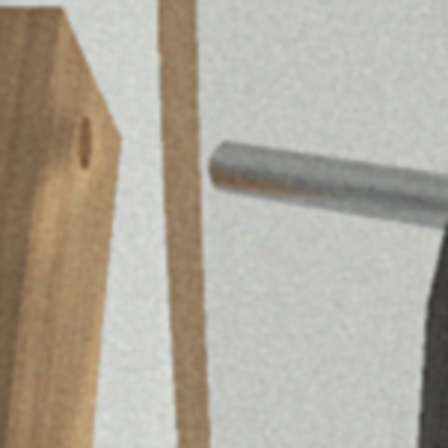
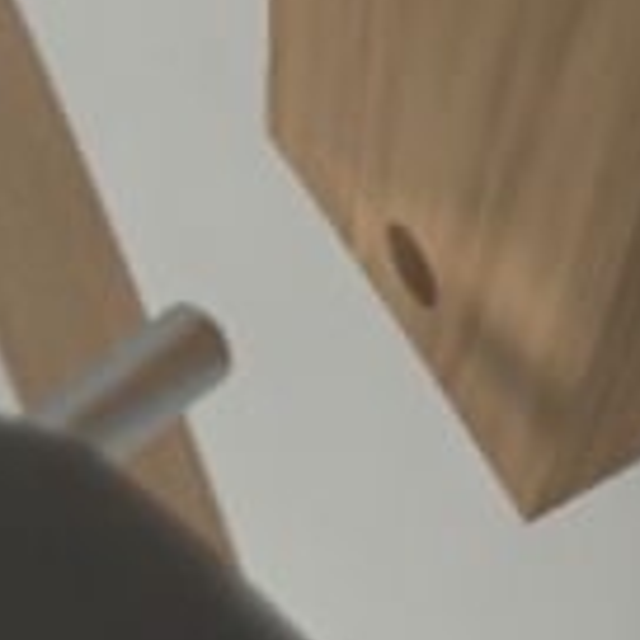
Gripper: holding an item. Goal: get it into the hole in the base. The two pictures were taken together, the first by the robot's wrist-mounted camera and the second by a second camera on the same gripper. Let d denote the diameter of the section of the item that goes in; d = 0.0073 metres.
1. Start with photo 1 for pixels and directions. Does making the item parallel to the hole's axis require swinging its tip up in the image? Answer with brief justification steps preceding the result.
Tip at [217, 165]
30 mm back along its center line: [422, 198]
If it were straight, that would be at [431, 171]
The difference has a component of 25.7 px down in the image
At about 7.44 px/mm, that's 25.7 / 7.44 = 3.5 mm
Its back end leans asin(3.5 / 30) = 7° that way, so its tip points up in the image
Final answer: No
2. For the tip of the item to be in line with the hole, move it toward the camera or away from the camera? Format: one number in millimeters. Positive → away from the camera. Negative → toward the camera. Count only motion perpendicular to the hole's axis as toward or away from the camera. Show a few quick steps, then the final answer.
Photo 1: tip at [217, 165], hole at [85, 144]
Photo 2: tip at [206, 337], hole at [411, 265]
Let g be the gap along the axis, d the offset away from photo 1's camera, and s the offset downward in photo 1
s ≈ 2.4 mm
In photo 1 it looks 18.5 mm out along the axis: 0.97 g + 0.24 d = 18.5
In photo 2 it looks -2.4 mm across the axis (down is positive): -0.7 d - 0.72 s = -2.4
Solving: g = 18.8 mm, d = 1.0 mm
Final answer: -1.0
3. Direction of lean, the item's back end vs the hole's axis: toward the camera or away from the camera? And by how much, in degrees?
Toward, 19 degrees
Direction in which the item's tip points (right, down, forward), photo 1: [-0.93, -0.13, 0.35]
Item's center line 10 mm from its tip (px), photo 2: [118, 401]
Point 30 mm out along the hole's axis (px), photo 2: [95, 427]
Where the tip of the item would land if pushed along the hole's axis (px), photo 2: [402, 236]
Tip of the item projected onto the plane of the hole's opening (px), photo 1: [86, 161]
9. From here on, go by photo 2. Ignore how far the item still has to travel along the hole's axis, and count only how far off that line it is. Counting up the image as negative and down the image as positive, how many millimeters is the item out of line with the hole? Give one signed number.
-2.4 mm
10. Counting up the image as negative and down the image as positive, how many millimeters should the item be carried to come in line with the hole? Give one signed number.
+2.4 mm
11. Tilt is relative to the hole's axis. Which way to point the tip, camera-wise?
Toward the camera.
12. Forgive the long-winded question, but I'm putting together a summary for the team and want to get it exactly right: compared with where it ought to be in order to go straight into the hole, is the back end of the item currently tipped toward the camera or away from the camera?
Toward
